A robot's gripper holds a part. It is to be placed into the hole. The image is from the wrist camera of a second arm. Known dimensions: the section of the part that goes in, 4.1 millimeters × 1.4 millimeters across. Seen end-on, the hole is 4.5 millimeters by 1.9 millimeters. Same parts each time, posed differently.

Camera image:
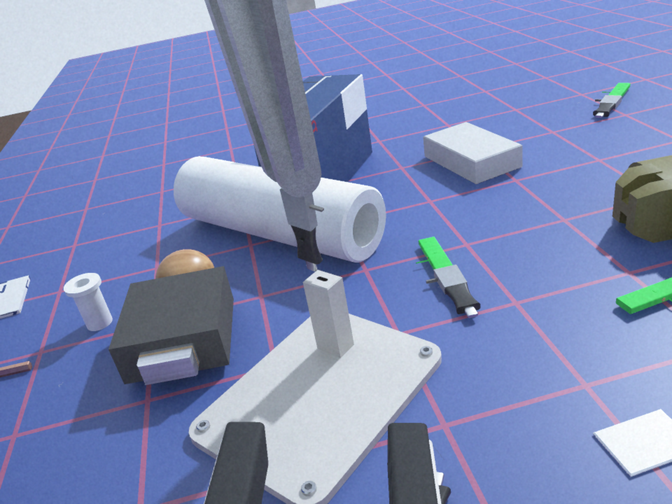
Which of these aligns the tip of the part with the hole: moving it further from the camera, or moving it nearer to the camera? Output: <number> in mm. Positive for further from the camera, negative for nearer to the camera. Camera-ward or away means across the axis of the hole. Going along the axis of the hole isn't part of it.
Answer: -2.8
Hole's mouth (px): (322, 278)
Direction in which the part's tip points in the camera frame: [0.14, 0.77, 0.62]

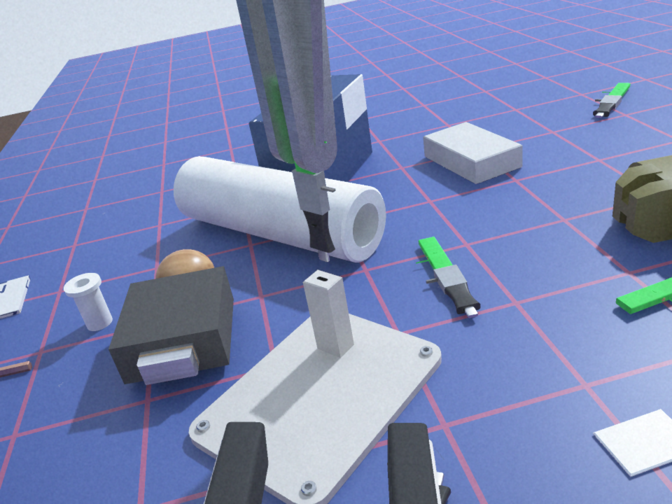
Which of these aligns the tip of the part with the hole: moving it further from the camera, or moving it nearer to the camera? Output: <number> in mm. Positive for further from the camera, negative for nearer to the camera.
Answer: 2.0
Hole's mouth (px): (322, 278)
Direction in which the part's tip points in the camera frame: [0.16, 0.84, 0.52]

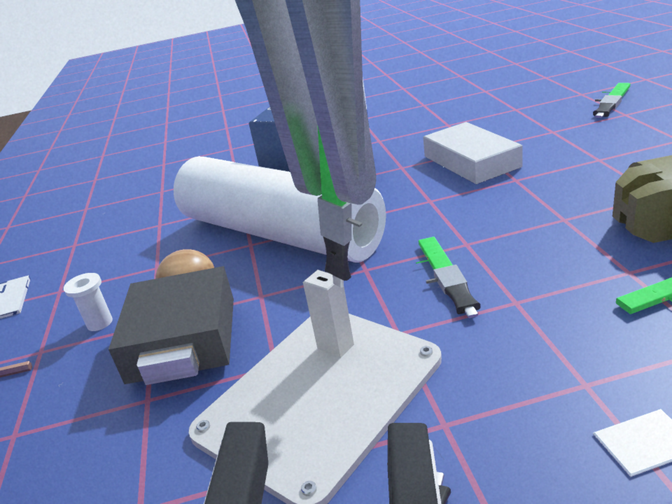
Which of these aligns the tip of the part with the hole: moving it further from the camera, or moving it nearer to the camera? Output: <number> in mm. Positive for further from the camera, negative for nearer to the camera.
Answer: 9.6
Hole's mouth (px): (322, 278)
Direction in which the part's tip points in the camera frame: [0.05, 0.79, 0.61]

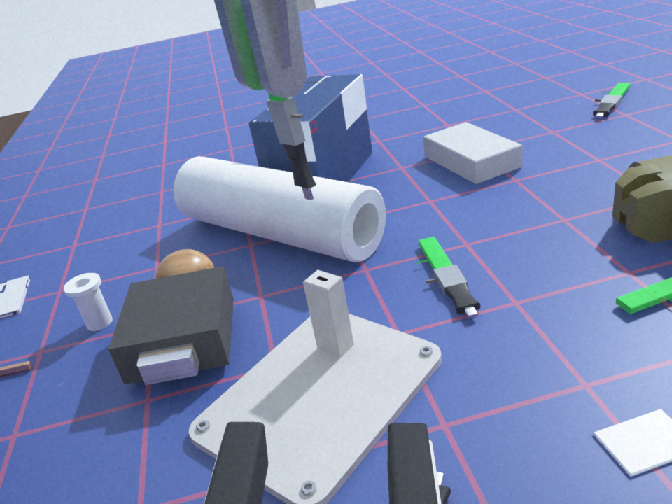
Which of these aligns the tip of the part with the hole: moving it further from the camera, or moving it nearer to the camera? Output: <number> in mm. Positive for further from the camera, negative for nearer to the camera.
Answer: -1.0
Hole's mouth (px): (322, 278)
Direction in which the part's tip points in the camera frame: [0.26, 0.87, 0.43]

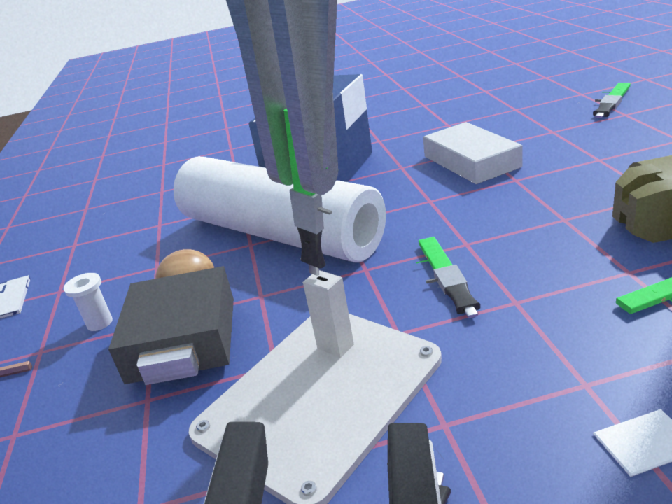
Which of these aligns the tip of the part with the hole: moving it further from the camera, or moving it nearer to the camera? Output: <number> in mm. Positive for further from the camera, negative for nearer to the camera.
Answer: -1.9
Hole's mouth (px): (322, 278)
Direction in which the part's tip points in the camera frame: [0.07, 0.81, 0.58]

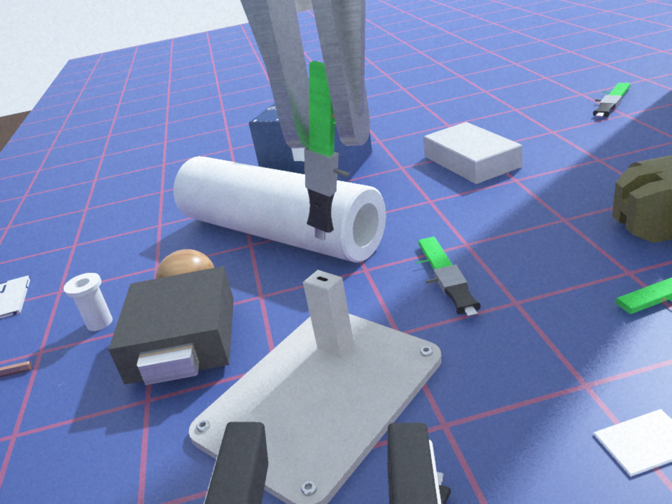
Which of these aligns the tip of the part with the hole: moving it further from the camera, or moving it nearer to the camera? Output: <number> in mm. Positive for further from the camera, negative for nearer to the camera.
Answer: -2.0
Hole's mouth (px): (322, 278)
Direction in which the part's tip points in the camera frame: [-0.02, 0.78, 0.62]

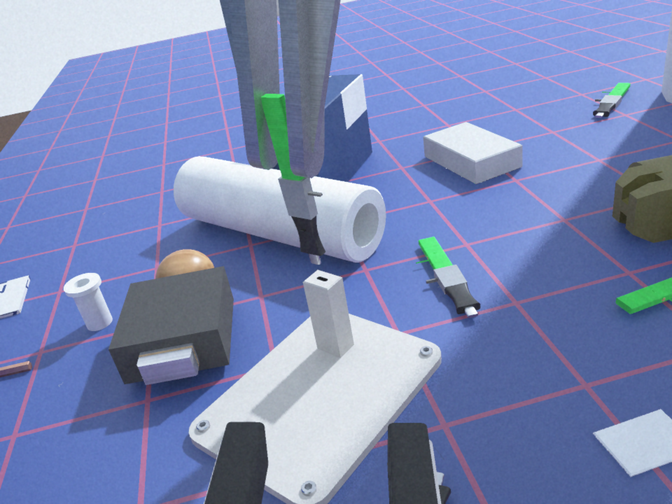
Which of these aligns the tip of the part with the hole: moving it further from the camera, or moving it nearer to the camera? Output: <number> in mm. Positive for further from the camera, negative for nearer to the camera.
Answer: -1.2
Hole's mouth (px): (322, 278)
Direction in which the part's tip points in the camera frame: [0.20, 0.83, 0.53]

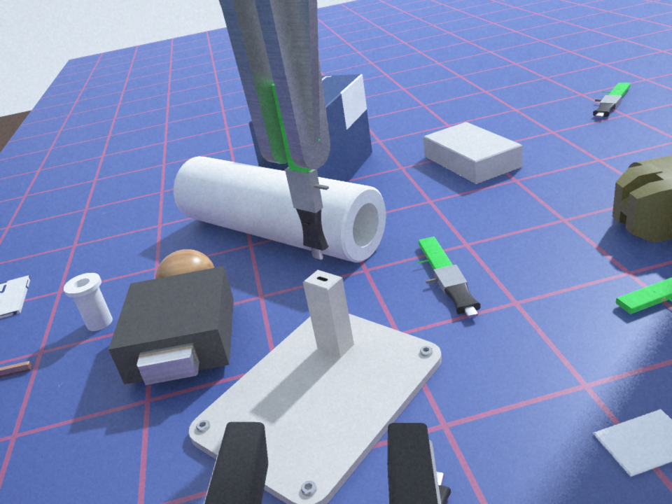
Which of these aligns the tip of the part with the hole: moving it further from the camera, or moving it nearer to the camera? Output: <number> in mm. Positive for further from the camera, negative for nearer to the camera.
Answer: 0.0
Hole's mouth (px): (322, 278)
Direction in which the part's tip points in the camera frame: [0.16, 0.84, 0.52]
